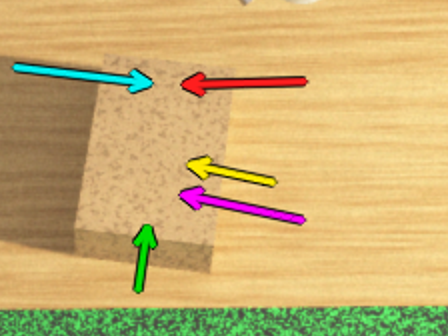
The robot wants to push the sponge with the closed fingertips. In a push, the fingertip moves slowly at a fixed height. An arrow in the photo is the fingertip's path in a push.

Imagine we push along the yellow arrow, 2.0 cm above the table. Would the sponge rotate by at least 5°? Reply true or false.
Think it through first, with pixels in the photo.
The push goes from (272, 182) to (190, 164).
In the photo, it goes mostly left.
The center of mass is at (156, 161). Projected to the push's height, it's at (156, 155).
The push's line passes through the center of mass.
Pushing left, through the center of mass, slides it with almost no turn.
Answer: false
